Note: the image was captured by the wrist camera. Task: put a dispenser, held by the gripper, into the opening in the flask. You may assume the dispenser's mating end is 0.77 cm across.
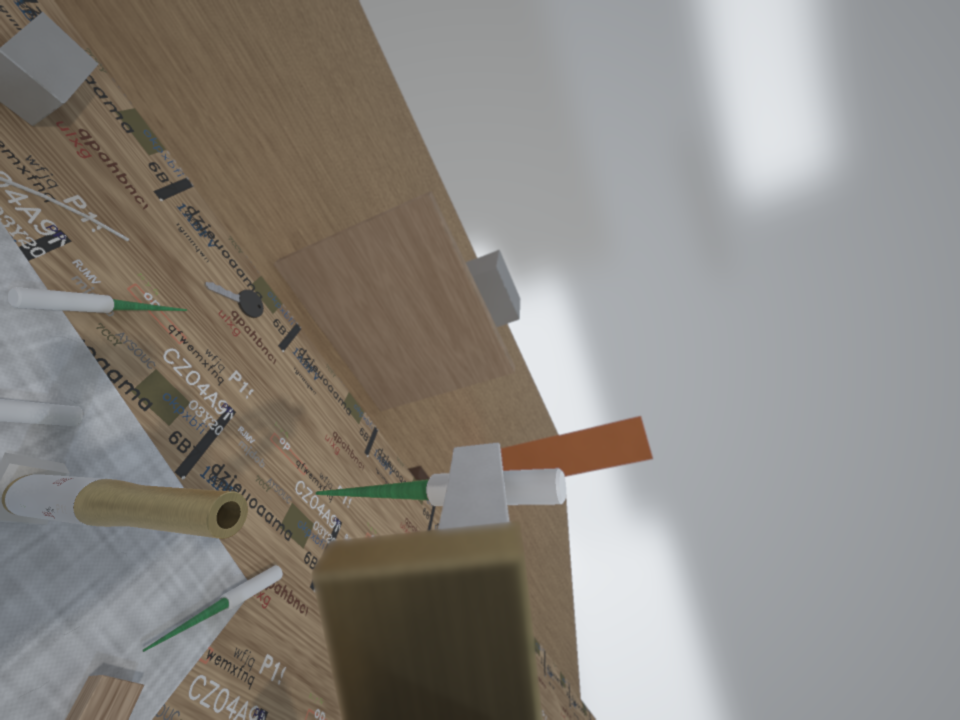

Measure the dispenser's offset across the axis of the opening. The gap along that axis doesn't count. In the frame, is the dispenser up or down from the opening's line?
It's up from the line in the frame.
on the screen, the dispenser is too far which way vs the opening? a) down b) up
b
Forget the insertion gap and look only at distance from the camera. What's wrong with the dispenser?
Too far from the camera.
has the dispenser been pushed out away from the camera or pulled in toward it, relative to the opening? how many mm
pushed out away from the camera, 24.2 mm
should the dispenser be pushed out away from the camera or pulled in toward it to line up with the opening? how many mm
pulled in toward the camera, 24.2 mm
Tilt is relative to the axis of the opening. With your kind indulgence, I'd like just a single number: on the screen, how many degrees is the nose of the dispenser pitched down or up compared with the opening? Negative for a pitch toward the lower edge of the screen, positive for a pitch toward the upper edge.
-4°
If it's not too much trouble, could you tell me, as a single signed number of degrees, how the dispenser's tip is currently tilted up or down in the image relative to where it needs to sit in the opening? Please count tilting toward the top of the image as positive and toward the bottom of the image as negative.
-4°
